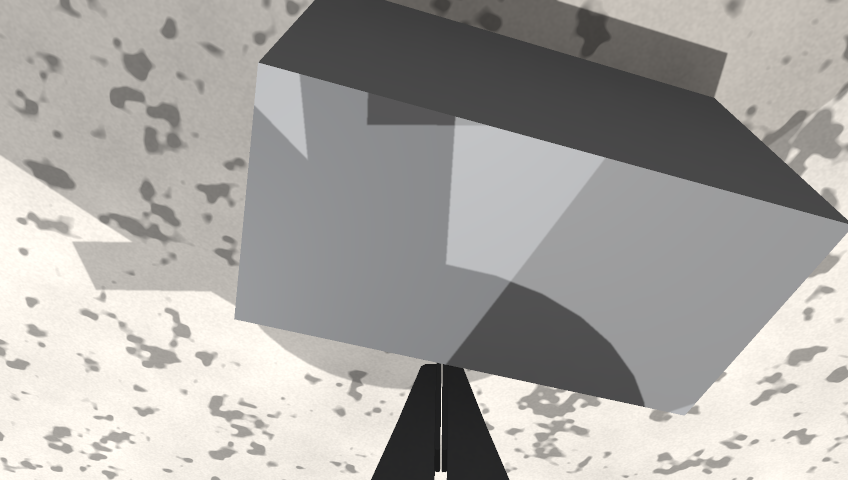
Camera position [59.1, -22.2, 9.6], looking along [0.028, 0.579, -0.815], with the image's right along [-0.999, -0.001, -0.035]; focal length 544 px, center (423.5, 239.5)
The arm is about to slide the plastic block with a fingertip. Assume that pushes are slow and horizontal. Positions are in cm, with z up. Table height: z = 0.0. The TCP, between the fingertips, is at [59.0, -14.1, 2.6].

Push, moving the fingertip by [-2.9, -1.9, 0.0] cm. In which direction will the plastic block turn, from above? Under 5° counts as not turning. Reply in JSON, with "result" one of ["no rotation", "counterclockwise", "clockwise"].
{"result": "counterclockwise"}

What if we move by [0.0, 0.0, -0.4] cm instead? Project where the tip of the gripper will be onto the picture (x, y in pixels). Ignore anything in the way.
[442, 359]
